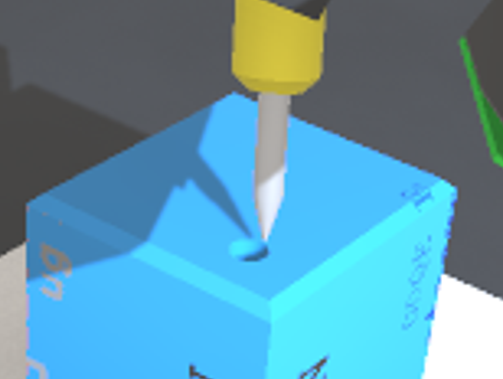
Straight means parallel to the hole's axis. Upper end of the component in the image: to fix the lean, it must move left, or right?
right

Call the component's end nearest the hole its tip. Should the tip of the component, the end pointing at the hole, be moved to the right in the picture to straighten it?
No

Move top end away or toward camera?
toward

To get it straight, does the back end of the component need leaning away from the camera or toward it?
Toward the camera

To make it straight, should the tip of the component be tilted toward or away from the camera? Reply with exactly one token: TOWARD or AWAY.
AWAY

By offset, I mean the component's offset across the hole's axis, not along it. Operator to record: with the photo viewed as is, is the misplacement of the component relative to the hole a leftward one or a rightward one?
Rightward

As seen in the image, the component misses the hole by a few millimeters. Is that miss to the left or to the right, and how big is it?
To the right, 2.1 mm

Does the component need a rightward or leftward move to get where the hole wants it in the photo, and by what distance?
Leftward, 2.1 mm
